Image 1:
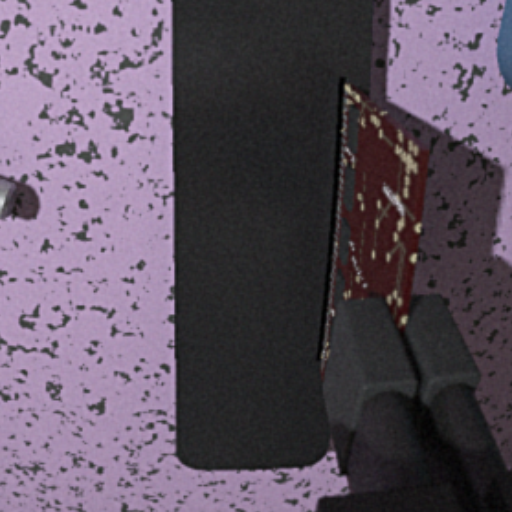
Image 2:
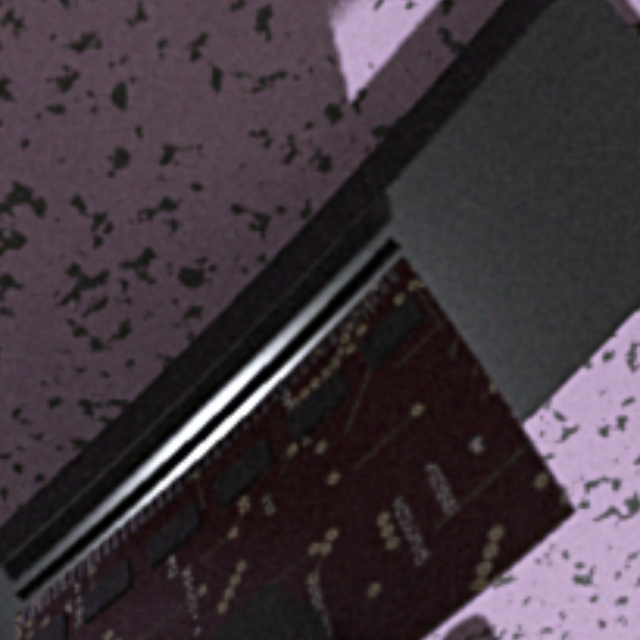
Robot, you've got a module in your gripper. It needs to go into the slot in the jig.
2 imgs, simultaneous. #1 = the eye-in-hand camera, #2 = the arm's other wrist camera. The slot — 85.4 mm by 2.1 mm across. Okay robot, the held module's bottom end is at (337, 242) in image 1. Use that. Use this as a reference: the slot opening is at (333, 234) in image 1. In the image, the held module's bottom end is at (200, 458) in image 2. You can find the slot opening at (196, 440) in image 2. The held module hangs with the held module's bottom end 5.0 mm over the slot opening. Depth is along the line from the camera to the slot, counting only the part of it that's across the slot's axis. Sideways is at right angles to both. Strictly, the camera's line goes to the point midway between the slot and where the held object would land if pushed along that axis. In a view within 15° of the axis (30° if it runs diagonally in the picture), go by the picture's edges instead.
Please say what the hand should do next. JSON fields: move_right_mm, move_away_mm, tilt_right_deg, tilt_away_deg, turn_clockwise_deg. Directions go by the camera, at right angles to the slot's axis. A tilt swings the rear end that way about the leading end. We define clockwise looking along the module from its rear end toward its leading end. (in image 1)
{"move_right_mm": 0.1, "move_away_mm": -0.1, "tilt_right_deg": 0, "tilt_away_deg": 0, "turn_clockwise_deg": 0}
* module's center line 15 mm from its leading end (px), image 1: (349, 269)
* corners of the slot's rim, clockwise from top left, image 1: (339, 84), (347, 83), (324, 357), (317, 358)
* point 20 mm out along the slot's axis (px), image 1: (349, 268)
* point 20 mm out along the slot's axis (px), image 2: (213, 521)
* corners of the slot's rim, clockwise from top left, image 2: (20, 590), (383, 246), (392, 254), (29, 596)
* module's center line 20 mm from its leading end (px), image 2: (219, 544)
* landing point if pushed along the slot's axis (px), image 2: (196, 440)
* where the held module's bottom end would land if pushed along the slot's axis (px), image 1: (333, 234)
